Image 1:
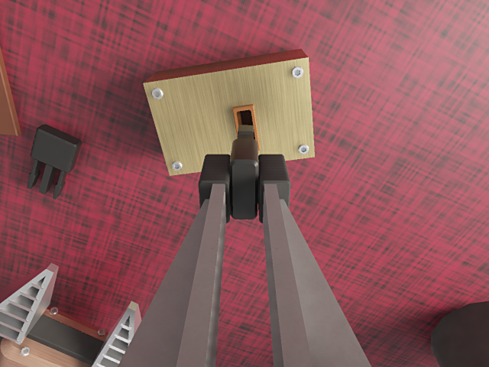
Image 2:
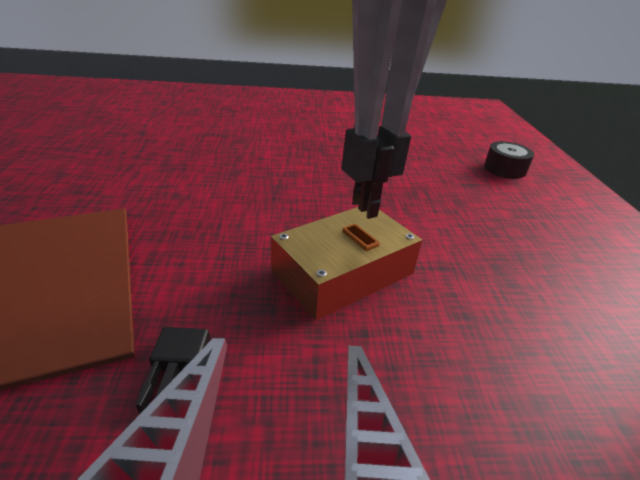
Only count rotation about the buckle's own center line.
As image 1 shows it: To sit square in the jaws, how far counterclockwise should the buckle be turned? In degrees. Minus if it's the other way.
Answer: 0
